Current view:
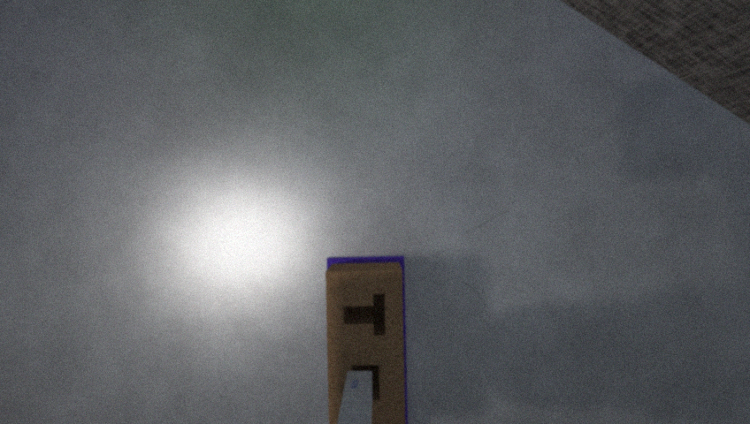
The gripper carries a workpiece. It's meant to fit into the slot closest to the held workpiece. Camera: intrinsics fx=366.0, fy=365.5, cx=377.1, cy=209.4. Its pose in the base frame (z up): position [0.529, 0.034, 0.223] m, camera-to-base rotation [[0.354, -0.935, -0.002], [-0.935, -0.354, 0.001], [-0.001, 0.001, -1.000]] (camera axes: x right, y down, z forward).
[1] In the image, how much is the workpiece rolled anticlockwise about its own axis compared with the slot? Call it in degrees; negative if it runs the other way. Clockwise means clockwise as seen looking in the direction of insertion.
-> -1
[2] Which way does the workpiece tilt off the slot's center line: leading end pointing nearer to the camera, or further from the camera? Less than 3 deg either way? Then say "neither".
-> neither
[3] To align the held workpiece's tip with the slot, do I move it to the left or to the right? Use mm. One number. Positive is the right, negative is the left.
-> 3.1
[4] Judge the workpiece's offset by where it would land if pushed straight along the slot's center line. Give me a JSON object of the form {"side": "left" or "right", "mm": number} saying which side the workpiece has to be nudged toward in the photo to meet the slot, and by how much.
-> {"side": "right", "mm": 3.1}
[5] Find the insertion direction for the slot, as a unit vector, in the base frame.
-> [0.00, 0.00, -1.00]
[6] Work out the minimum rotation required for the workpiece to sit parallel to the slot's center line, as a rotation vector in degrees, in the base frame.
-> [0, 0, 0]
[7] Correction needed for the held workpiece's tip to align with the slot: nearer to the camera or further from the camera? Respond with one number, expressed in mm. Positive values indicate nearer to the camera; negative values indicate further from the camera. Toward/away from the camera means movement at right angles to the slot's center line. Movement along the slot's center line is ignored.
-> -0.3
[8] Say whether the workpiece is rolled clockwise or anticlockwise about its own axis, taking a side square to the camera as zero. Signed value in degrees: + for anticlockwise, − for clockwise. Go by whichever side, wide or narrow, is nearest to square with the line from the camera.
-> 6
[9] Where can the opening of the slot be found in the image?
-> x=365, y=383
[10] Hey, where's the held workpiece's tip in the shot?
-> x=359, y=387
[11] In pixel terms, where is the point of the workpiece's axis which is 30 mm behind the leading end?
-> x=356, y=419
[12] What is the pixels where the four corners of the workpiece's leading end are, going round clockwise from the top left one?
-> x=347, y=370, x=372, y=370, x=372, y=403, x=347, y=403
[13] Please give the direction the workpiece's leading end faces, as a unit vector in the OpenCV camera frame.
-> [0.01, 0.00, 1.00]
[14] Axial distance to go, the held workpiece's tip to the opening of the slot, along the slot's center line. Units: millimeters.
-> 5.4 mm
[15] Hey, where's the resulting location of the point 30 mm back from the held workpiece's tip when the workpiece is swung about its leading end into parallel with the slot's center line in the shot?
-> x=356, y=419
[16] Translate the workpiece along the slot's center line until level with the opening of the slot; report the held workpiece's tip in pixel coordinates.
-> x=360, y=382
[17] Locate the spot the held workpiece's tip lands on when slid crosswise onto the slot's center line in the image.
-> x=365, y=388
